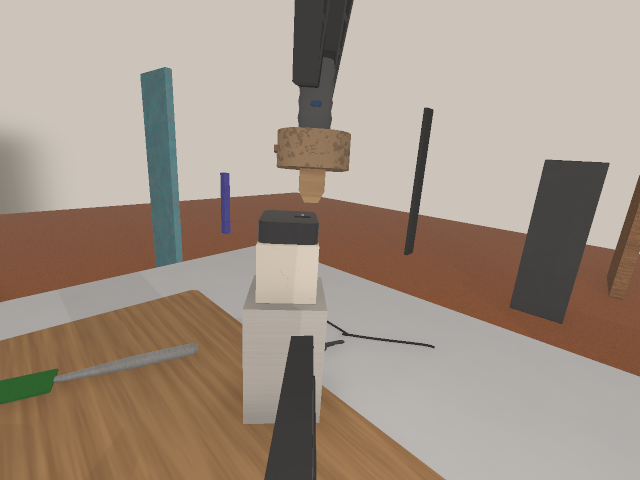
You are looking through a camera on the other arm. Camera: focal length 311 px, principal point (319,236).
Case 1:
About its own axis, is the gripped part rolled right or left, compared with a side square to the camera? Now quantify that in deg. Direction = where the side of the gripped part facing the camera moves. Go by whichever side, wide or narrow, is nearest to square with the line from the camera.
4° right
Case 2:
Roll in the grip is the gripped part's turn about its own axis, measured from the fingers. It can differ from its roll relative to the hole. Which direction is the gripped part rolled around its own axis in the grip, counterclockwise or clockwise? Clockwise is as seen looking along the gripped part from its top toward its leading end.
Counterclockwise
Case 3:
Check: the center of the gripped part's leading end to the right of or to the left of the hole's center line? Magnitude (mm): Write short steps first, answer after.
Leading end at (310,202), hole at (302,216)
Gap along the axis ≈ 26.9 mm
Pushed straight in, it lands at (307,261)
Its miss has a component of 6.7 px right
Scale that way ≈ 1.64 px/mm
Offset = 6.7 / 1.64 = 4.1 mm
Answer: 4.1 mm right
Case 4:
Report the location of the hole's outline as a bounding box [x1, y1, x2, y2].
[294, 215, 310, 218]
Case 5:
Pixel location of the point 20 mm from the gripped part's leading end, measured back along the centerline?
(313,155)
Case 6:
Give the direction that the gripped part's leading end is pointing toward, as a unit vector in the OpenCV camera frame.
[-0.05, 0.99, 0.16]
